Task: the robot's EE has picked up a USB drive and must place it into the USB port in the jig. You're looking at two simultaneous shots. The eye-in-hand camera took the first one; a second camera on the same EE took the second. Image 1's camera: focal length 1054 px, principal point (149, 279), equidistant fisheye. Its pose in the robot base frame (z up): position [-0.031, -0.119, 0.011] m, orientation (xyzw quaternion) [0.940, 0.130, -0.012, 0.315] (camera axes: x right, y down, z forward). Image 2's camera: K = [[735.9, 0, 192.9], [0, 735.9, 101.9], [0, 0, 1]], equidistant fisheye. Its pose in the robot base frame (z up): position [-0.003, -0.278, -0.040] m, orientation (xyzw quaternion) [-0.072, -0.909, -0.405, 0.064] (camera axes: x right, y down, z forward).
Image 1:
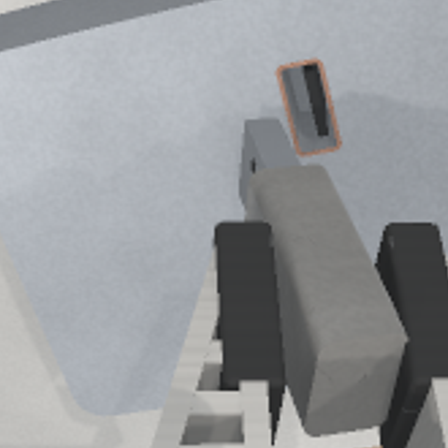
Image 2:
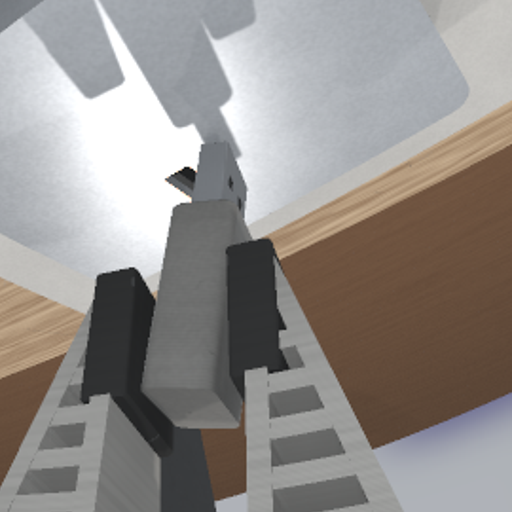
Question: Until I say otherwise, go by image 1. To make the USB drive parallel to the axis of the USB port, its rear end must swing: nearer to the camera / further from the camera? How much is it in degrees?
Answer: Nearer, 8°
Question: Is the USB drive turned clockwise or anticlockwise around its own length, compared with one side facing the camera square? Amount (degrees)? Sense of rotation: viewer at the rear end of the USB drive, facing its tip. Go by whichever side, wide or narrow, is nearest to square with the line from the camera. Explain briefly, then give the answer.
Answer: Across its tip, its midline runs from (240, 157) to (274, 154)
Square to the camera, that would run from (241, 162) to (273, 148)
So it's rolled about 23° clockwise
So: Clockwise, 23°
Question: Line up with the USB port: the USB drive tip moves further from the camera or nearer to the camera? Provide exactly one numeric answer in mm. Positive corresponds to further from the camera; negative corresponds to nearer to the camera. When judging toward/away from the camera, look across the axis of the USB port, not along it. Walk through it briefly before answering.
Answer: Image 1: tip at (257, 155), USB port at (309, 108)
Image 2: tip at (224, 166), USB port at (196, 187)
Let g be the gap along the axis, d the offset away from image 1's camera, and s the offset to the right in image 1
s ≈ -6.8 mm
In image 1 it looks 5.8 mm out along the axis: 0.45 g + 0.89 d + 0.05 s = 5.8
In image 2 it looks -2.3 mm out along the axis: 0.82 g - 0.55 d + 0.15 s = -2.3
Solving: g = 2.3 mm, d = 5.7 mm
So: -5.7
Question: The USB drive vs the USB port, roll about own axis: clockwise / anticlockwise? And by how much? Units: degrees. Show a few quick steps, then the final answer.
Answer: Across its tip, its midline runs from (240, 157) to (274, 154)
Matched to the USB port, that would run from (241, 161) to (273, 150)
So it's rolled about 18° clockwise
So: Clockwise, 18°
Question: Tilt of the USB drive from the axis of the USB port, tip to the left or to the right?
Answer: Left
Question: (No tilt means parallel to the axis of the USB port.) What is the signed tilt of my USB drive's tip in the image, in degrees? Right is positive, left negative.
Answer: -16°
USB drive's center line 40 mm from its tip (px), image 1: (353, 383)
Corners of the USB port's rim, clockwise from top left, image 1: (279, 69), (318, 61), (337, 146), (300, 153)
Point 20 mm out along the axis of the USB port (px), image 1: (313, 188)
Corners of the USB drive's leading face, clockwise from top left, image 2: (200, 143), (228, 140), (247, 187), (221, 190)
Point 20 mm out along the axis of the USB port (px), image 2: (220, 291)
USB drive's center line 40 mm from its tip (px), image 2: (192, 405)
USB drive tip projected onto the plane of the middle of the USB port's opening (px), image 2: (222, 155)
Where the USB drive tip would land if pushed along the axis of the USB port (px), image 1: (257, 147)
